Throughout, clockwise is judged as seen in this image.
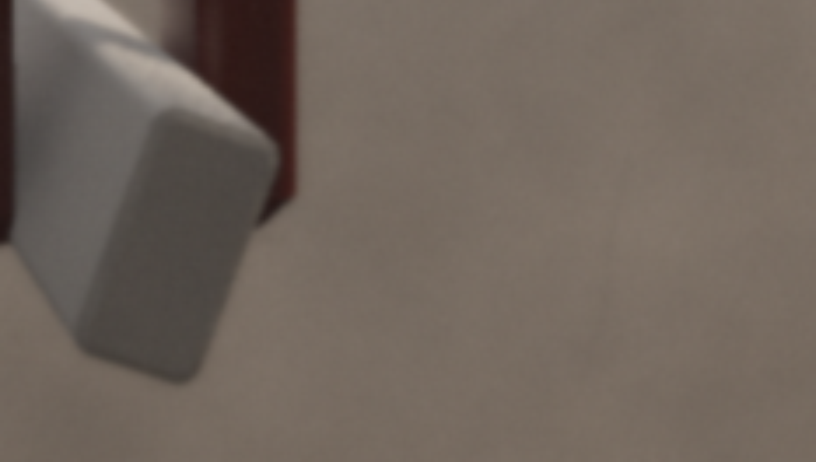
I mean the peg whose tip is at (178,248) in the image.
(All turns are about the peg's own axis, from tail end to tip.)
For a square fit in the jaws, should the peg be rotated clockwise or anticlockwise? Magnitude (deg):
22° anticlockwise
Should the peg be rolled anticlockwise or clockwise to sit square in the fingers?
Anticlockwise
